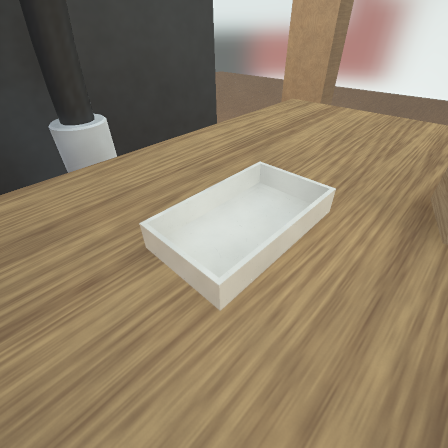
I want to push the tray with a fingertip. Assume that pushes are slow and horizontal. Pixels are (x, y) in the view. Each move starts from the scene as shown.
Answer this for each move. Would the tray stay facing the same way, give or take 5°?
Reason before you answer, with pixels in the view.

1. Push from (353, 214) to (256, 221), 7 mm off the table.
Center of mass: (245, 221)
The line of the push goes through the center of mass.
The fingertip meets that side 49° from head-on, so it slides along it, and the force ends up right of the center of mass.
That turns it counterclockwise.
Answer: No.

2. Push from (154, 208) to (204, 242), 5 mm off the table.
Center of mass: (245, 221)
Looking along the push, its line passes 42 mm right of the center of mass.
Pushing on the right turns it counterclockwise.
Answer: No.

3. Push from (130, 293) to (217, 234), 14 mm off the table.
Center of mass: (245, 221)
The line of the push goes through the center of mass.
That leaves almost no lever to turn it.
Answer: Yes.

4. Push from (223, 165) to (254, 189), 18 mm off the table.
Center of mass: (245, 221)
Looking along the push, its line passes 28 mm left of the center of mass.
Pushing on the left turns it clockwise.
Answer: No.

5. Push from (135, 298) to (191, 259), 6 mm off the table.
Center of mass: (245, 221)
The line of the push goes through the center of mass.
That leaves almost no lever to turn it.
Answer: Yes.
